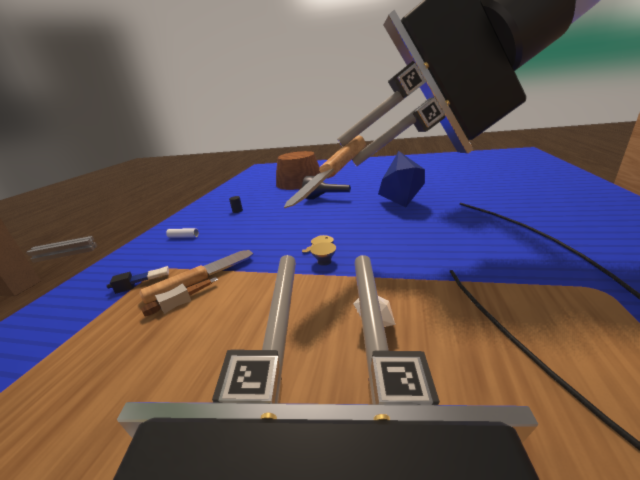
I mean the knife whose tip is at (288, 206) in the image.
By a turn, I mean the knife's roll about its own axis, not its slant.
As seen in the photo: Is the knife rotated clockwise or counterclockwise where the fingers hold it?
Clockwise
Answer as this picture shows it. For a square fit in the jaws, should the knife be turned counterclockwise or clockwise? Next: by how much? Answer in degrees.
8 deg counterclockwise
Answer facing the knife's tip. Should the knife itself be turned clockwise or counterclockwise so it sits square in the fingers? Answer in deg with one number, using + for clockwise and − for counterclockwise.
-8
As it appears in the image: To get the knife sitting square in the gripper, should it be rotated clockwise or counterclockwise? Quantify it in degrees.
8 deg counterclockwise
